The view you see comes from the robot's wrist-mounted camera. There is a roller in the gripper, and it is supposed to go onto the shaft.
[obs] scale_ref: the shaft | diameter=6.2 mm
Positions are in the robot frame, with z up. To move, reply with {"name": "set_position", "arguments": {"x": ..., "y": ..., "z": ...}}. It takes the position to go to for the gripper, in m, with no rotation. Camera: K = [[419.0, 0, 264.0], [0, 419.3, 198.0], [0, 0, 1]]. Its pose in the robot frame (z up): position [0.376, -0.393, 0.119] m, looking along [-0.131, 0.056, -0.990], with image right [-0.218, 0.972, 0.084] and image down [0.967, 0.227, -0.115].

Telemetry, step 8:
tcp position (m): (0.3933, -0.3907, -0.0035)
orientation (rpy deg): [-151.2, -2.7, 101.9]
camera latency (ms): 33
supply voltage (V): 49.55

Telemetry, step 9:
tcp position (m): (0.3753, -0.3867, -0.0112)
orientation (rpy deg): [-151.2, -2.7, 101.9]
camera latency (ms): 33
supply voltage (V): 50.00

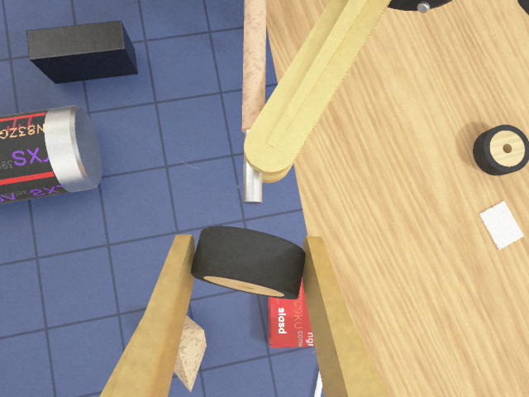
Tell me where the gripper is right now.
(0.3753, -0.3867, -0.0112)
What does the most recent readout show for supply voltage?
50.00 V
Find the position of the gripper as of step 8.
(0.3933, -0.3907, -0.0035)
